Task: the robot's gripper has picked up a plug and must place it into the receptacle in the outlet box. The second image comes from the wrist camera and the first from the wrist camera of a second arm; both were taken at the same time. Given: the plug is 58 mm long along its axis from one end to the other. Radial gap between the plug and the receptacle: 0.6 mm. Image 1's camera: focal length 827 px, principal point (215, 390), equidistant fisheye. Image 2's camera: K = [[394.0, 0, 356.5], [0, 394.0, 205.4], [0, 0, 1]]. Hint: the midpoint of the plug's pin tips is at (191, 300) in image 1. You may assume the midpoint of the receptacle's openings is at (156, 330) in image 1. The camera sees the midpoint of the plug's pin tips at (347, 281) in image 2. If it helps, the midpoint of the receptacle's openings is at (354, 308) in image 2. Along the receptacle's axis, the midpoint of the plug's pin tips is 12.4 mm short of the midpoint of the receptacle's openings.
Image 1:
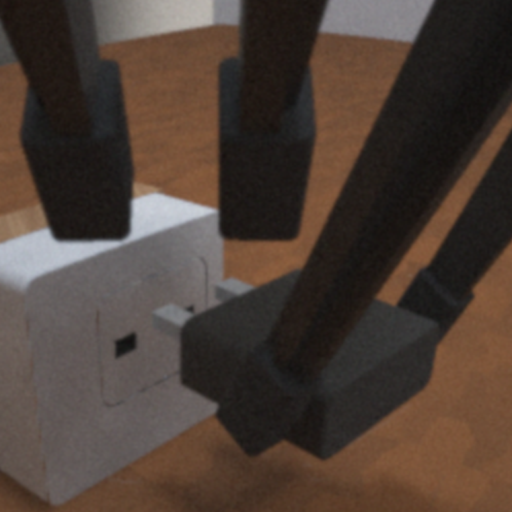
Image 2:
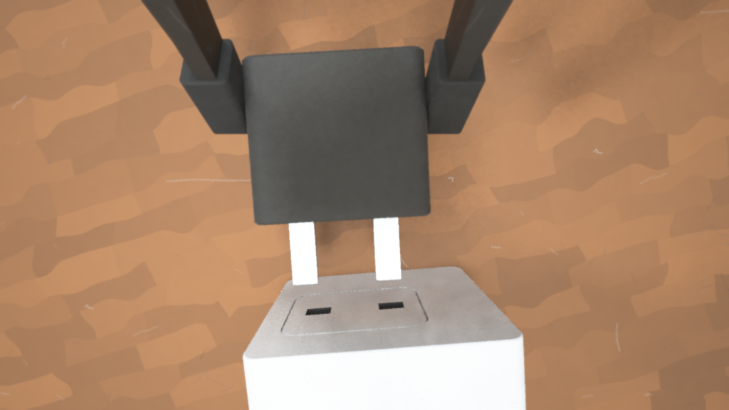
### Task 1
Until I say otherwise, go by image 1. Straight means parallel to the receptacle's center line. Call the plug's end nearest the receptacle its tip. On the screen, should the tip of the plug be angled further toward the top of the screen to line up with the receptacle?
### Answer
No

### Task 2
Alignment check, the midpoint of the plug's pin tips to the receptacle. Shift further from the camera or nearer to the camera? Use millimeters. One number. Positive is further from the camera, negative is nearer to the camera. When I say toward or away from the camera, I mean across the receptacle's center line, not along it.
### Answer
6

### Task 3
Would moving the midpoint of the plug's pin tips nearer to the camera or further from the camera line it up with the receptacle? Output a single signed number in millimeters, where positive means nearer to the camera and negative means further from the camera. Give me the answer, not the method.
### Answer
-6

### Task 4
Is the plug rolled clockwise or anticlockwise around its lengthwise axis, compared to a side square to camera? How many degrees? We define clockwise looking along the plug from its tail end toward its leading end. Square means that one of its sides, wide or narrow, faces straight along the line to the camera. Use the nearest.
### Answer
Anticlockwise, 35°

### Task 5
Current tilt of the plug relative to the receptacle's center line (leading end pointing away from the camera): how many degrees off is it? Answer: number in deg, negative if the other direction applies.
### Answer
0
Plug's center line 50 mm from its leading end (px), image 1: (356, 375)
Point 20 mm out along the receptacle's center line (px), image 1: (212, 354)
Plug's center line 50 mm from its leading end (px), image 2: (336, 91)
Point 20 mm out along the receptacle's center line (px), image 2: (349, 243)
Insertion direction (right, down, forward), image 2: [0.08, 0.99, 0.11]
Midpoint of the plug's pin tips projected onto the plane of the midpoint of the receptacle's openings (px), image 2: (351, 325)
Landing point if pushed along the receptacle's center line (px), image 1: (157, 287)
